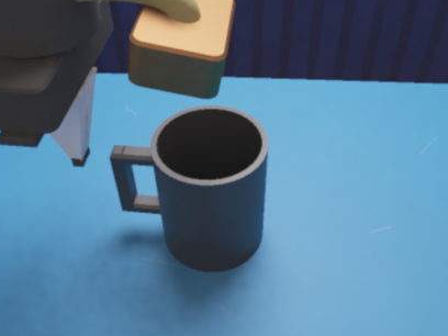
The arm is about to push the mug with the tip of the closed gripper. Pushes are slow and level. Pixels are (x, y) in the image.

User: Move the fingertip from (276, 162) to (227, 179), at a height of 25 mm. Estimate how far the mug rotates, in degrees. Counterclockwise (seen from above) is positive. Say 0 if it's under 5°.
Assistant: 18

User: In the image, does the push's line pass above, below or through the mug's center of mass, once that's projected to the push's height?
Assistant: Above it

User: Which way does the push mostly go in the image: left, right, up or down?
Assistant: left
